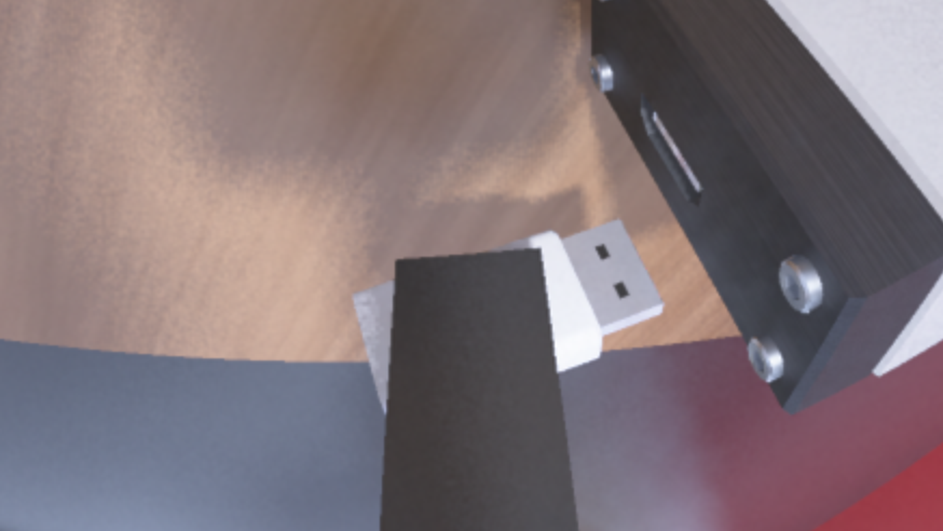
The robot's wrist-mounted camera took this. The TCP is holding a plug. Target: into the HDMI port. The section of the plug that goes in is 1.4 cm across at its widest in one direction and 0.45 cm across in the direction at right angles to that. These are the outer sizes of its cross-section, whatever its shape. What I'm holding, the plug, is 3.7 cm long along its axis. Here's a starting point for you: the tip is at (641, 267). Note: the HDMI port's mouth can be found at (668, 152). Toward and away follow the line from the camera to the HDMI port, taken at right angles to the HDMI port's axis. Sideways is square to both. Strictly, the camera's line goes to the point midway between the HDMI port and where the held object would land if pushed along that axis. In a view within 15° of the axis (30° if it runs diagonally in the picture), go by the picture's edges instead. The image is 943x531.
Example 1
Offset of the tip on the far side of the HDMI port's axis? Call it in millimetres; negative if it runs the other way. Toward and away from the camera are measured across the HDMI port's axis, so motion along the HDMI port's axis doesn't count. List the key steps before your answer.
Tip at (641, 267), HDMI port at (668, 152)
Gap along the axis ≈ 2.1 mm
Pushed straight in, it lands at (655, 262)
Its miss has a component of 49.5 px away from the camera
Scale that way ≈ 2.43 px/mm
Offset = 49.5 / 2.43 = 20.4 mm
Answer: 20.4
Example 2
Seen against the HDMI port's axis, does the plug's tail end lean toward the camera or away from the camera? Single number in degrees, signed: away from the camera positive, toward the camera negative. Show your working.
If it were straight, the plug would be seen about 76° from end-on
It's seen about 76° from end-on
Its tail end leans 76 - 76 = 0°
Answer: 0
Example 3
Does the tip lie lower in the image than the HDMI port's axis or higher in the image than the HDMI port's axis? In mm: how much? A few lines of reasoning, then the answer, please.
Tip at (641, 267), HDMI port at (668, 152)
Gap along the axis ≈ 2.1 mm
Pushed straight in, it lands at (655, 262)
Its miss has a component of 97.0 px down in the image
Scale that way ≈ 8.17 px/mm
Offset = 97.0 / 8.17 = 11.9 mm
Answer: lower, 11.9 mm
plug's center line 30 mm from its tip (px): (421, 342)
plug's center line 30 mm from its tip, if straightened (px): (421, 342)
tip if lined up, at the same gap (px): (652, 158)
